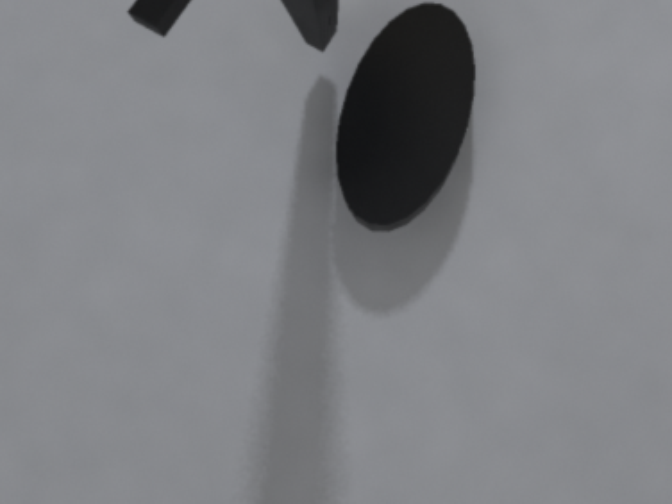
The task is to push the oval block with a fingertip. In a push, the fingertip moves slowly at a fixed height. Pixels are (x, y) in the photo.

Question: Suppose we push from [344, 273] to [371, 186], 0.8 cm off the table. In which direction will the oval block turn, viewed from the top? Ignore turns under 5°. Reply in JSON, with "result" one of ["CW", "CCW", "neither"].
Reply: {"result": "neither"}
